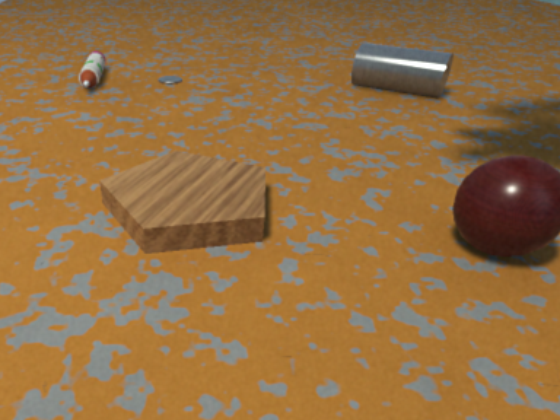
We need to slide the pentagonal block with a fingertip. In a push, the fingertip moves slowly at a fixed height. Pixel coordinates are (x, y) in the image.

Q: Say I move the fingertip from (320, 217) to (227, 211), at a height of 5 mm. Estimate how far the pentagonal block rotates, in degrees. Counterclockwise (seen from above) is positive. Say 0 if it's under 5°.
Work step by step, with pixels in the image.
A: In the image, it goes mostly left.
The center of mass is at (189, 197).
The push's line passes below the center of mass.
Pushing left, below the center of mass, turns it clockwise.
Answer: -12
